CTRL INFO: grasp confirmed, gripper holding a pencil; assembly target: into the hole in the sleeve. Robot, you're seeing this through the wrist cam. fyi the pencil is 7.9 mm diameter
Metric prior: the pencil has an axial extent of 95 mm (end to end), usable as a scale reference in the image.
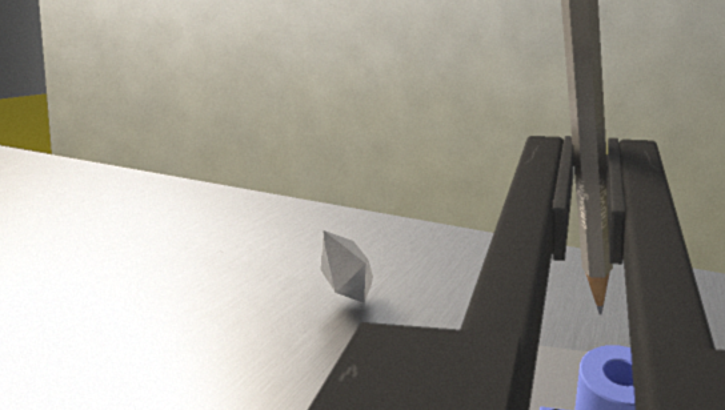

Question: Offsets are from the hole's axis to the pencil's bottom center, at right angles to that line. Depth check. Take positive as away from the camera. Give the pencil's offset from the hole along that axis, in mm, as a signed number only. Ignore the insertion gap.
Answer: +2.3
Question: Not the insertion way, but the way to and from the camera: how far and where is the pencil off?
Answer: 2.3 mm too far from the camera
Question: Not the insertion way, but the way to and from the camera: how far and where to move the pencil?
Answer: 2.3 mm closer to the camera
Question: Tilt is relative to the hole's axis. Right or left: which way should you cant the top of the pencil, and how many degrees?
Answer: Right, 7.7 degrees
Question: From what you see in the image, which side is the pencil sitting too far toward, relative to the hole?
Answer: The left
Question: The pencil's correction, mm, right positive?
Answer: 7.6 mm
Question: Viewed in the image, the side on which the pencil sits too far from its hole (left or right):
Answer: Left
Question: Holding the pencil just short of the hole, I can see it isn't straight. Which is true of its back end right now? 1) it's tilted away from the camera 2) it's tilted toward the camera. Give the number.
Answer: 2
